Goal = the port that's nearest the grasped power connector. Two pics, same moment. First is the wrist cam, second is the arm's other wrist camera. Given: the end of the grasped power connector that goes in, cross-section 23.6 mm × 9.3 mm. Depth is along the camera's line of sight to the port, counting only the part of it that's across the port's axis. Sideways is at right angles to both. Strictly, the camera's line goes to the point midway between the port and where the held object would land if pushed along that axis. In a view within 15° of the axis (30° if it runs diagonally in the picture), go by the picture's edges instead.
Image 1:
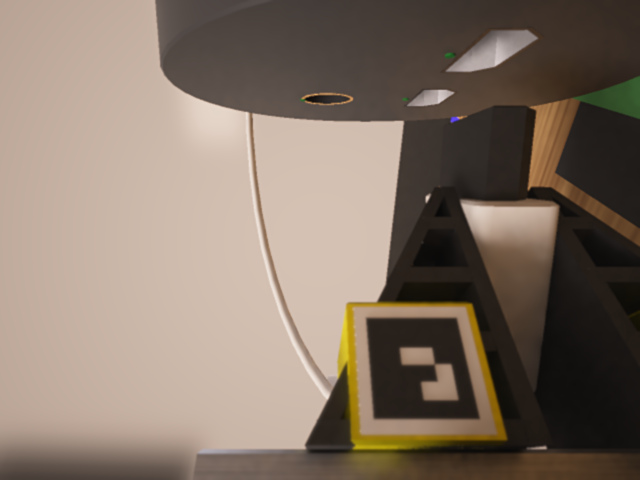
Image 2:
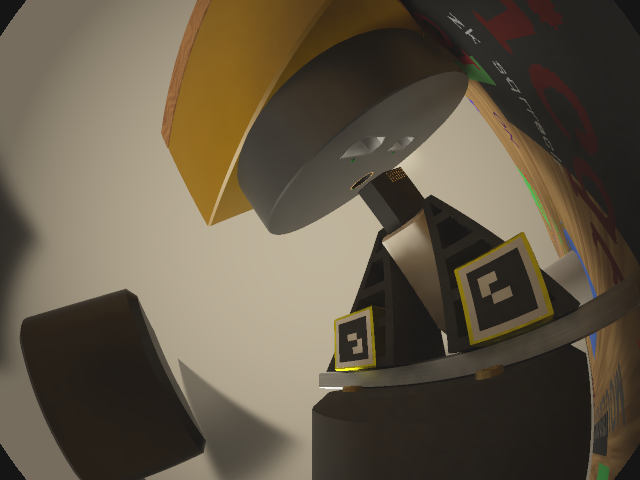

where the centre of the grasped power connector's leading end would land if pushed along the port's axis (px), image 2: (359, 148)
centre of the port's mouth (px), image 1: (489, 54)
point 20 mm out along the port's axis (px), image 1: (480, 156)
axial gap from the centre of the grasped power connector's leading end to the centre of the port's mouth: 13 mm
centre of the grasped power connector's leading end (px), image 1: (487, 116)
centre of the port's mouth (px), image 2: (366, 146)

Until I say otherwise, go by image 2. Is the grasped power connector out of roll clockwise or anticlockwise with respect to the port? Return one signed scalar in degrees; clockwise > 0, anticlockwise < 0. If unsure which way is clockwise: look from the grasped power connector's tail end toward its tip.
2

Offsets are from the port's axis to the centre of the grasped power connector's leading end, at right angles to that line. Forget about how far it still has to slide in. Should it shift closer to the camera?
No

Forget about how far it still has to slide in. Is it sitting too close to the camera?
Yes
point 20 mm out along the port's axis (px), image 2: (402, 191)
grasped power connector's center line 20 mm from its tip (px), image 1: (478, 217)
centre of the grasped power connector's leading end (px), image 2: (382, 177)
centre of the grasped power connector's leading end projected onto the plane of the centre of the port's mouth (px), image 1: (493, 47)
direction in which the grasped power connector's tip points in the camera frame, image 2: [-0.58, -0.81, 0.07]
